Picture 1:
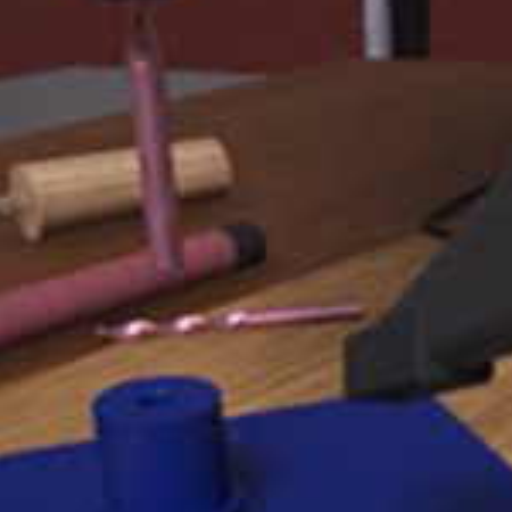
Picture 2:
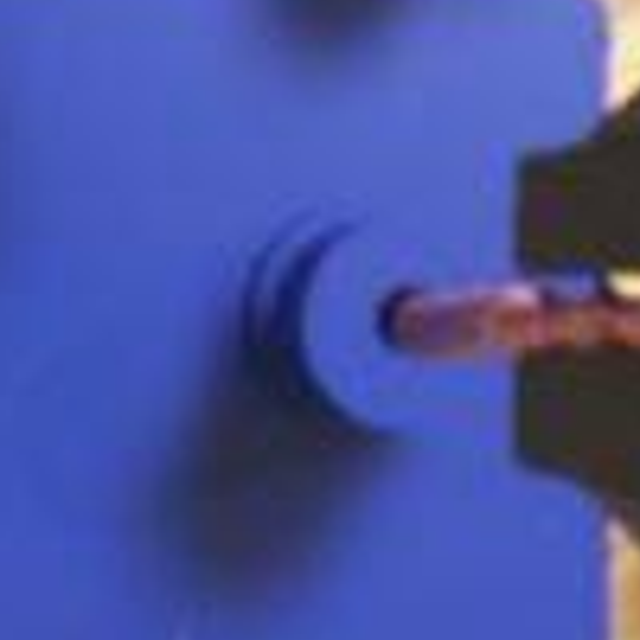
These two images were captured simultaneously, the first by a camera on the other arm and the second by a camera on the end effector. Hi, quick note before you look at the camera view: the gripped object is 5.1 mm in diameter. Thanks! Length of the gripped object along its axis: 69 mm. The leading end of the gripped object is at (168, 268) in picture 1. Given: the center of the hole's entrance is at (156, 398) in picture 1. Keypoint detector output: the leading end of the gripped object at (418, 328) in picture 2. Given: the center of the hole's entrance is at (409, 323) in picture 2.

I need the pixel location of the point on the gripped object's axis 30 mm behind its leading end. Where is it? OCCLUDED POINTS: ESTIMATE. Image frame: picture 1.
(145, 65)

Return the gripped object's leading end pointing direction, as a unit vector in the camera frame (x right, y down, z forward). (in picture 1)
[0.02, 0.87, 0.49]

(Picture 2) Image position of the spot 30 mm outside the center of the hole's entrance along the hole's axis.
(494, 328)

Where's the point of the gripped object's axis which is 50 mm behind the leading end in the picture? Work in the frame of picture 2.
(599, 316)

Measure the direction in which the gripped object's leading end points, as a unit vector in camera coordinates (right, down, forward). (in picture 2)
[-0.31, 0.02, 0.95]

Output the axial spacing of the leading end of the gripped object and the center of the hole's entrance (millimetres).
21.1 mm

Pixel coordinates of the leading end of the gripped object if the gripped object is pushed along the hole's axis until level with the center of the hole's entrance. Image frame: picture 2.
(365, 325)

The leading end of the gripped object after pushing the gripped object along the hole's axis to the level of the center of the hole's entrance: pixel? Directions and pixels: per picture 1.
(183, 393)

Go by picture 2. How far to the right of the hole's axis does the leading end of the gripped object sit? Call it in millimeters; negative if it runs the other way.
-4.4

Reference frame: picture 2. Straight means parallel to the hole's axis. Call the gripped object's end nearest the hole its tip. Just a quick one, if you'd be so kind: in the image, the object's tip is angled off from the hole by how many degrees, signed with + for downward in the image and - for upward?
+2°

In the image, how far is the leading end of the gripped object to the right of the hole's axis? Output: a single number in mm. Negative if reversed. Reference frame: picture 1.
4.4

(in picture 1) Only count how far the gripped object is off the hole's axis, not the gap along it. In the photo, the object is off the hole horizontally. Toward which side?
The right side
